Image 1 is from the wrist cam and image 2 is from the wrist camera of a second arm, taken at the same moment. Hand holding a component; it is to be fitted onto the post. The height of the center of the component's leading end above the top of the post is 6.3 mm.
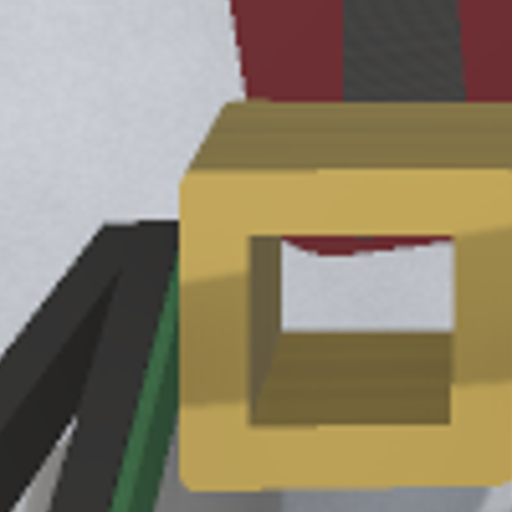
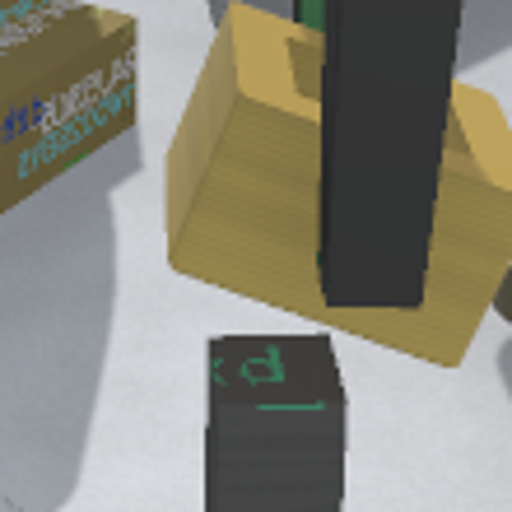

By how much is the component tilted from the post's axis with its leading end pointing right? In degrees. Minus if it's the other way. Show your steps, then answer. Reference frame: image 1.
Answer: Leading end at x=373, y=244
10 mm back along its center line: x=353, y=322
If it were straight, that would be at x=375, y=380
The difference has a component of 19.8 px left
At about 19.56 px/mm, that's 19.8 / 19.56 = 1.0 mm
Its tail end leans asin(1.0 / 10) = 6° that way, so its leading end points right
=> 6
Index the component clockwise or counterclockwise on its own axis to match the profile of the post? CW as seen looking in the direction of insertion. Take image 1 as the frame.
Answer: counterclockwise
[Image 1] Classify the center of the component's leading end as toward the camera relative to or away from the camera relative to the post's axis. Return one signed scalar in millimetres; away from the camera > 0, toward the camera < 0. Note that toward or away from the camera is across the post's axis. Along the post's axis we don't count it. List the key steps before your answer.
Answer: Image 1: leading end at x=373, y=244, post at x=410, y=186
Image 2: leading end at x=302, y=258, post at x=275, y=368
Let g be the gap along the axis, d the offset away from image 1's camera, and s the offset to the right in image 1
s ≈ -2.2 mm
In image 1 it looks 3.1 mm out along the axis: 0.67 g + 0.74 d + 0.01 s = 3.1
In image 2 it looks 1.3 mm across the axis (right is positive): -1.0 d + 0.06 s = 1.3
Solving: g = 6.2 mm, d = -1.4 mm
=> -1.4
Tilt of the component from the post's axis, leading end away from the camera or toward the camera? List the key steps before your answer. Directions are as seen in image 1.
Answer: Leading end at x=373, y=244
10 mm back along its center line: x=353, y=322
If it were straight, that would be at x=375, y=380
The difference has a component of 49.0 px toward the camera
At about 13.75 px/mm, that's 49.0 / 13.75 = 3.6 mm
Its tail end leans asin(3.6 / 10) = 21° that way, so its leading end points away from the camera
=> away
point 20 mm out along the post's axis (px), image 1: x=420, y=453
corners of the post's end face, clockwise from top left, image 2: x=207, y=336, x=329, y=333, x=347, y=403, x=218, y=406
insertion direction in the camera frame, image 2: [0.05, 0.90, 0.44]
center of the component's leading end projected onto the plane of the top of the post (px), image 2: x=298, y=348
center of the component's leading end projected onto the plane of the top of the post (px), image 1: x=372, y=170
